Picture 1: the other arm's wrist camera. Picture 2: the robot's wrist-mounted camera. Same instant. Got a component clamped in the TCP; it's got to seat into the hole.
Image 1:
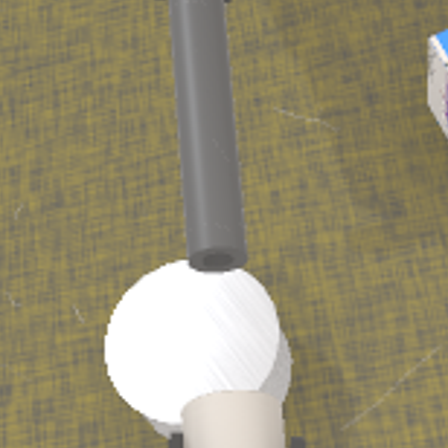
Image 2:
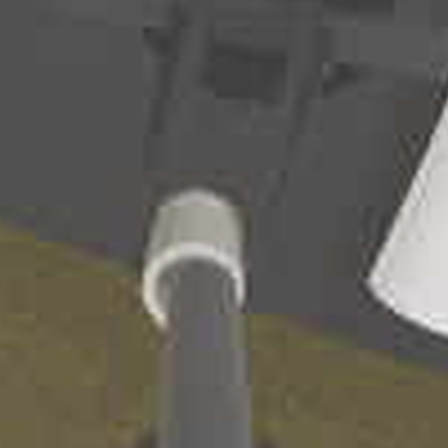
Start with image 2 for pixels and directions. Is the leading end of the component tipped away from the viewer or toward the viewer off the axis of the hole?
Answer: Away

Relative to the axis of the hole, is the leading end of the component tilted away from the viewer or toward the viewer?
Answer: Away

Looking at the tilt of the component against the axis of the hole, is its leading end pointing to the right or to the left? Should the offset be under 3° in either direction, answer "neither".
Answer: neither

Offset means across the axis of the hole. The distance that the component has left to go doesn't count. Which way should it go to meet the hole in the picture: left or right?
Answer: Left

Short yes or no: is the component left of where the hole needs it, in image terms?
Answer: No

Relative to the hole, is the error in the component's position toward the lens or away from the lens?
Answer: Toward the lens

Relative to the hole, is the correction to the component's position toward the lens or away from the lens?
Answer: Away from the lens

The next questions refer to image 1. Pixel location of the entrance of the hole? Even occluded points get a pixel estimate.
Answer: x=231, y=408

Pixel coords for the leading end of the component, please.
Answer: x=217, y=260

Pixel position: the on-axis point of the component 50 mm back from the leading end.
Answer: x=200, y=45

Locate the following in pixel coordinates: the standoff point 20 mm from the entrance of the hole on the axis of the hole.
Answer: x=223, y=319

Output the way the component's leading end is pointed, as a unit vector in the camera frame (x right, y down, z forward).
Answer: [0.08, 0.97, -0.24]

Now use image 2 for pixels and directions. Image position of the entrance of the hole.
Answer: x=192, y=290

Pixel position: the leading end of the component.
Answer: x=202, y=293

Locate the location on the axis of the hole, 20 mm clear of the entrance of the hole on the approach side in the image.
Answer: x=190, y=334

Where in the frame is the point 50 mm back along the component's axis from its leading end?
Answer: x=204, y=402

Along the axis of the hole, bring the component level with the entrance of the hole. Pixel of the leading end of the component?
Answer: x=205, y=236

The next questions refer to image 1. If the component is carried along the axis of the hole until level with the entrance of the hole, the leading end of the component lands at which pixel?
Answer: x=227, y=386

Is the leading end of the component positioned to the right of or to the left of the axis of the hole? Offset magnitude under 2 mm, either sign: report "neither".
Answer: neither

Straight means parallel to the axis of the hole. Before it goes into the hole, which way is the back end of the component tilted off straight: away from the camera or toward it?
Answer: The back end is tilted 6° toward the camera.

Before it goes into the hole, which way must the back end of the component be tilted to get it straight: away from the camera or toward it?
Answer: The back end must be tilted 6° away from the camera.
